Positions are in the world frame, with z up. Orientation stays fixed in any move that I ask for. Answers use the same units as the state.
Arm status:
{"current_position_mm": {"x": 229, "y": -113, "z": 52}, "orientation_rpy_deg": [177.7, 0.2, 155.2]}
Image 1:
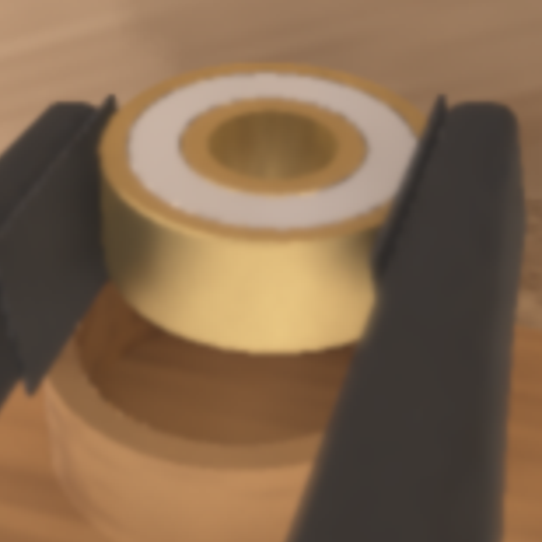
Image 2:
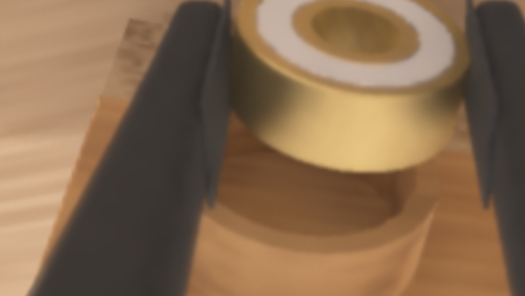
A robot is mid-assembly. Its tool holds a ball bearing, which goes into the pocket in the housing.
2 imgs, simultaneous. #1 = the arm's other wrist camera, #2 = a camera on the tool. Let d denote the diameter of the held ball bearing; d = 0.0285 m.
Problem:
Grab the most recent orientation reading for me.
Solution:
[177.7, 0.2, 155.2]

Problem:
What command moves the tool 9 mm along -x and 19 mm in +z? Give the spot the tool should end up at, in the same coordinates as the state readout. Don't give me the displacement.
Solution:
{"x": 220, "y": -113, "z": 71}
